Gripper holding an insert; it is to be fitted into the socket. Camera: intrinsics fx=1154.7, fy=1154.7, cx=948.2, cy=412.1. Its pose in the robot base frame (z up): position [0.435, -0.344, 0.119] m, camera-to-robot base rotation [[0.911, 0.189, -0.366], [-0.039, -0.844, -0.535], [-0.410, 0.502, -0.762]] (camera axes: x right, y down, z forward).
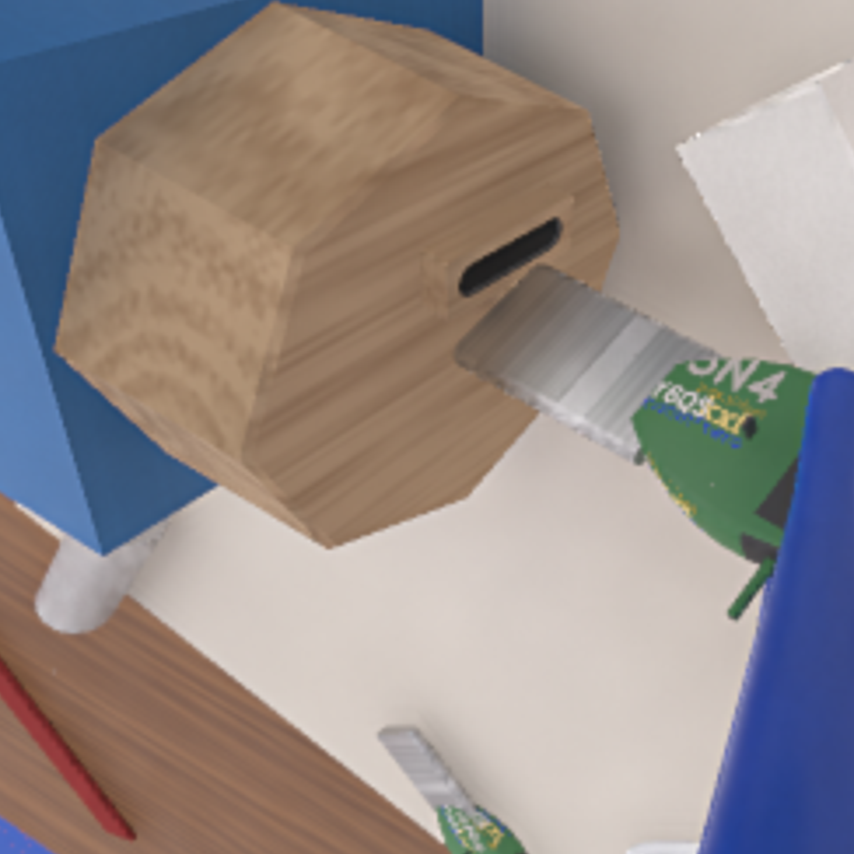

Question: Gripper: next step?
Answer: Swing the insert's tail end 7° to the far side, pivoting on its tip. Turn it 24° clockwise, as seen from its tail end. Move the insert 6.4 mm toward the top of the picture and 2.8 mm to the far side. Then slide it straight in.

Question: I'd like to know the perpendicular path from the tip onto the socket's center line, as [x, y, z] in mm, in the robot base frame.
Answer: [0.9, 2.5, -6.4]

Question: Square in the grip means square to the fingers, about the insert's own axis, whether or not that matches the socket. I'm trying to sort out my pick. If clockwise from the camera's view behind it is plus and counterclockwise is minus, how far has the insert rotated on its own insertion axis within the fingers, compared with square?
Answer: -26°

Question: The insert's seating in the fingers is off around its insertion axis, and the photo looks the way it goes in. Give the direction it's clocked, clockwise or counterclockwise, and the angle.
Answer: counterclockwise, 26°

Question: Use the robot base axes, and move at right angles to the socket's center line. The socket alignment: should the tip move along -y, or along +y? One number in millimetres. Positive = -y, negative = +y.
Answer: -2.5

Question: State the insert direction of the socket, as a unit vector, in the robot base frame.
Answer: [-0.95, 0.32, 0.00]

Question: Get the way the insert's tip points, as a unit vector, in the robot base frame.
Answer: [-0.97, 0.24, -0.08]

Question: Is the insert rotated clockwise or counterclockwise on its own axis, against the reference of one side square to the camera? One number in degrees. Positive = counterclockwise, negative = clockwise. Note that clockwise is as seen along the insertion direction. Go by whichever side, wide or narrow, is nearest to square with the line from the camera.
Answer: -21

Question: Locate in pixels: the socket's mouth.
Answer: (513, 256)

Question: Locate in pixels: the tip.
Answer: (499, 311)

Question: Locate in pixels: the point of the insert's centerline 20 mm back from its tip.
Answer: (637, 386)

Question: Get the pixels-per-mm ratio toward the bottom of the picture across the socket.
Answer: 8.6

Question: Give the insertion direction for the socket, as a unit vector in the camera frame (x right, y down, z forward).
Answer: [-0.87, -0.45, 0.17]

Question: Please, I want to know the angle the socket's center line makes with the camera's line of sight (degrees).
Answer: 58°

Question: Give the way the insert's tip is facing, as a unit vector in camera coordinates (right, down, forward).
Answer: [-0.86, -0.43, 0.28]

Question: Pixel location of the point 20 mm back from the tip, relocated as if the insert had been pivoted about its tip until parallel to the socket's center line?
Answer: (645, 391)

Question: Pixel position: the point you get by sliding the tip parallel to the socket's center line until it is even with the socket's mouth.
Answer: (473, 297)

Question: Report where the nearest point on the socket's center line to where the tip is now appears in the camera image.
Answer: (539, 270)
